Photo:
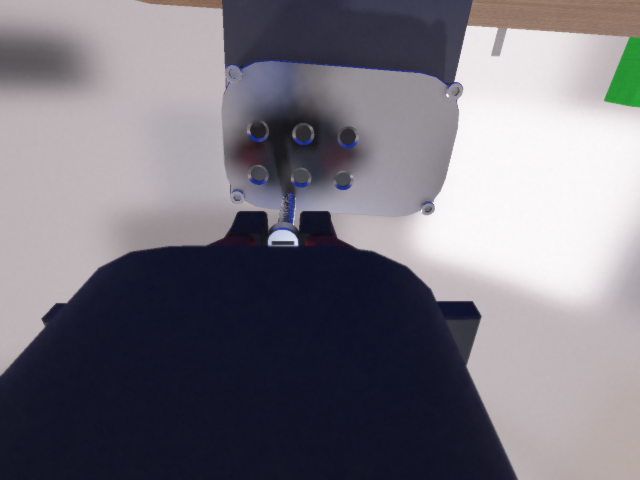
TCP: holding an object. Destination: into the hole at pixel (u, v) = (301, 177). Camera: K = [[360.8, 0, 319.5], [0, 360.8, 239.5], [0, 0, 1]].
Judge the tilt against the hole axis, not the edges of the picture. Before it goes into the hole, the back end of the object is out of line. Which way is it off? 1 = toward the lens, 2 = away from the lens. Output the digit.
2
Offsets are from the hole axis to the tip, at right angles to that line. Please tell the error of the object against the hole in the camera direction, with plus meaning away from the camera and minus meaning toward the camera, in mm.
+9.4 mm
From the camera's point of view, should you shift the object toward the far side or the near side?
The near side
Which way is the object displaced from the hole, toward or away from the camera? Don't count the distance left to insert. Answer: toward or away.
away
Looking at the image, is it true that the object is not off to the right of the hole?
Yes
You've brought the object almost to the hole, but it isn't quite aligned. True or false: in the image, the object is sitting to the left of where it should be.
True
